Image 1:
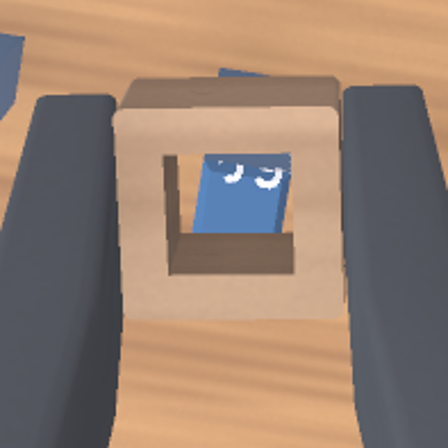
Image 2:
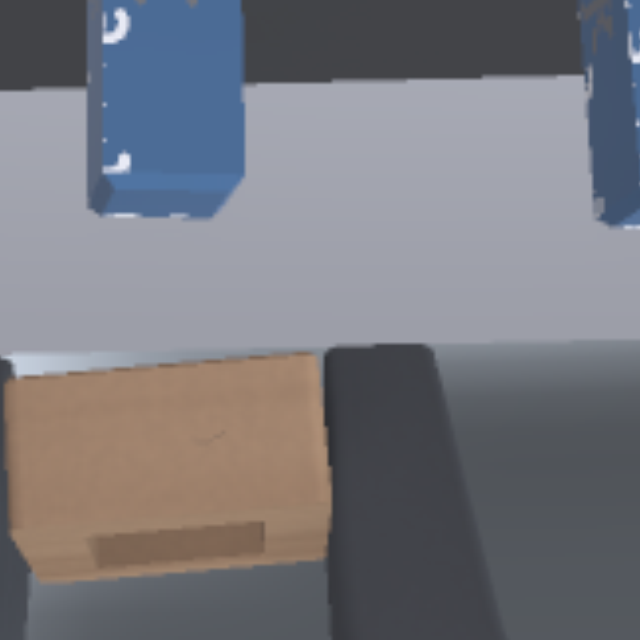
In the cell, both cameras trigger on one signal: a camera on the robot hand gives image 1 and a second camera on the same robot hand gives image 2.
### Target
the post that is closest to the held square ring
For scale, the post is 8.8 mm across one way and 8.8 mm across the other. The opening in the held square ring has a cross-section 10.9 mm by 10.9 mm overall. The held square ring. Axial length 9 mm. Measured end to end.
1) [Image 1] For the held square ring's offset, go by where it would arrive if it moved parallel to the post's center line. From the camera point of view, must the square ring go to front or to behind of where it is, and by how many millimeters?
To behind, 6.6 mm
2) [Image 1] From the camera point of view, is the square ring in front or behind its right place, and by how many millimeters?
In front, 6.6 mm
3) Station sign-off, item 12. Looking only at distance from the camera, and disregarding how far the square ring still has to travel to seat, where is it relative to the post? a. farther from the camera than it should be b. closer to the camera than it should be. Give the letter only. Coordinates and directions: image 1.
b
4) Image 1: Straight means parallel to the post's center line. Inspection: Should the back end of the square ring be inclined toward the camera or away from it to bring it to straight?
The back end should be inclined 6° toward the camera.
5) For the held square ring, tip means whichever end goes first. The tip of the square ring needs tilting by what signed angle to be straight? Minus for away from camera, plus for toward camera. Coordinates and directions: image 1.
-6°
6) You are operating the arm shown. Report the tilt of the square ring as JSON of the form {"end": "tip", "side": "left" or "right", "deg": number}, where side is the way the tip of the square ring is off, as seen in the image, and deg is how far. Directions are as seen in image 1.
{"end": "tip", "side": "right", "deg": 3}
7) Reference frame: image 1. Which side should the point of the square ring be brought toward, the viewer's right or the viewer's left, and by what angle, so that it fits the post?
The viewer's left, 3°
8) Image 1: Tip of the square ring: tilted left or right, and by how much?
Right by 3°
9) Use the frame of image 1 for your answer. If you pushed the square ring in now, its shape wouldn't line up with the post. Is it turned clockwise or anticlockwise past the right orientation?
It's turned anticlockwise past it.
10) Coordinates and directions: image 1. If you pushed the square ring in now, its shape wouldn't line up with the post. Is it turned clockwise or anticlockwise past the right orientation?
It's turned anticlockwise past it.
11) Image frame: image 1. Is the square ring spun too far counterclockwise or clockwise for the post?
Counterclockwise
